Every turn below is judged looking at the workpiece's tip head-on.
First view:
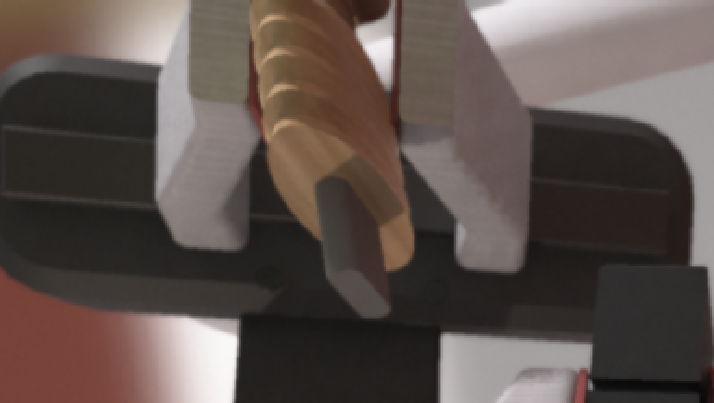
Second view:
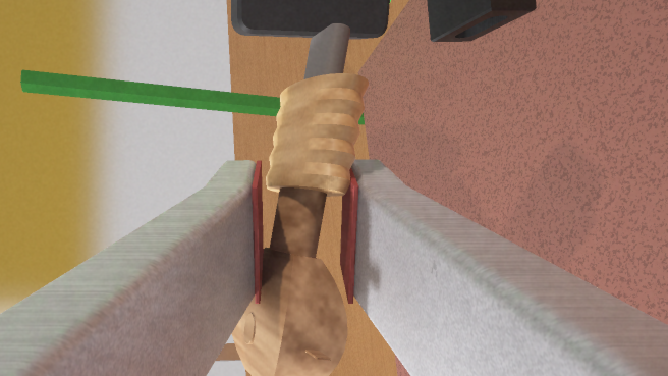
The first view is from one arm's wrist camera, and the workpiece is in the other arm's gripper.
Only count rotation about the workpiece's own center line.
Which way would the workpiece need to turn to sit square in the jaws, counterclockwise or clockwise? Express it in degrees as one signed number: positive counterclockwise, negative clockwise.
-20
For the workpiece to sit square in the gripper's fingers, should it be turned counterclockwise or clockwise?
clockwise
